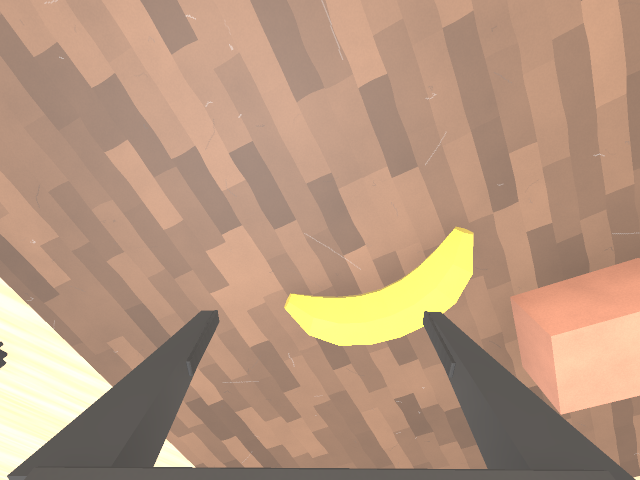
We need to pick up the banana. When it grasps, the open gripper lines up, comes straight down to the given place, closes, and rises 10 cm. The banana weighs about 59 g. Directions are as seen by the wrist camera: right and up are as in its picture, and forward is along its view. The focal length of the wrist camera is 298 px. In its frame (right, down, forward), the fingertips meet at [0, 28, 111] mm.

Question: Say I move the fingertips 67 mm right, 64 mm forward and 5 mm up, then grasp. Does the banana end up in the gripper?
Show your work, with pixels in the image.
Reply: Open fingertips: [370, 279] and [500, 279]
Their height above the table: 9 mm
Way in: clear.
The fingers overlap it by 18 mm from their tips.
Width at the pads: 44 mm
Once gripped, the pads press on it about 10° from head-on.
Weight: about 59 g
Center of mass: [386, 302], 27 mm horizontally from the middle of where it's gripped
The pads can hold that.
Answer: Yes.

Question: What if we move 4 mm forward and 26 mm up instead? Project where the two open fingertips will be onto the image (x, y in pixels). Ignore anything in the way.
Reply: [222, 245] and [419, 245]

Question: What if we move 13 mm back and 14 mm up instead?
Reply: [205, 282] and [436, 283]

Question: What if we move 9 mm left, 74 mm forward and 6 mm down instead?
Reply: [244, 295] and [366, 296]
